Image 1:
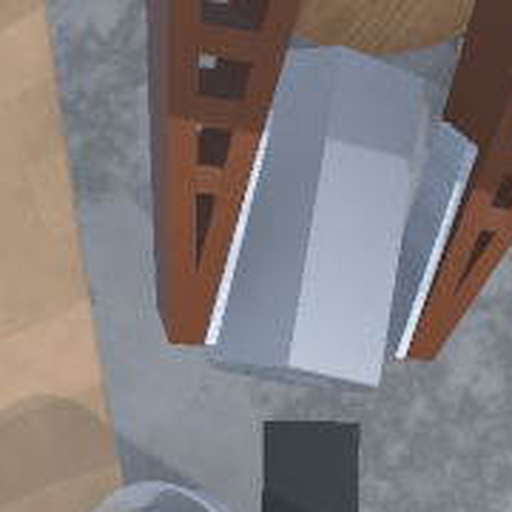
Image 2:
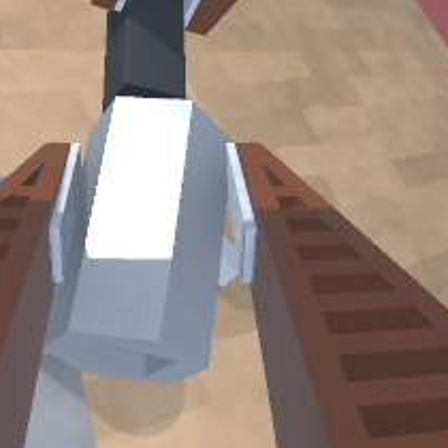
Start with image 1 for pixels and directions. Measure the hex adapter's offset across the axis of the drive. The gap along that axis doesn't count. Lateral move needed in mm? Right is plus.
2.9 mm
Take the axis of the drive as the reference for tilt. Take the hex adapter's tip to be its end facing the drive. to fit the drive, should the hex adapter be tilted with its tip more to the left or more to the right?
right
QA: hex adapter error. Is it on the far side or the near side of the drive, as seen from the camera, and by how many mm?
Near side, 1.3 mm
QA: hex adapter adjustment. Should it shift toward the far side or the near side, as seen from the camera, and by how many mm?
Far side, 1.3 mm
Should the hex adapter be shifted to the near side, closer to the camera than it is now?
No
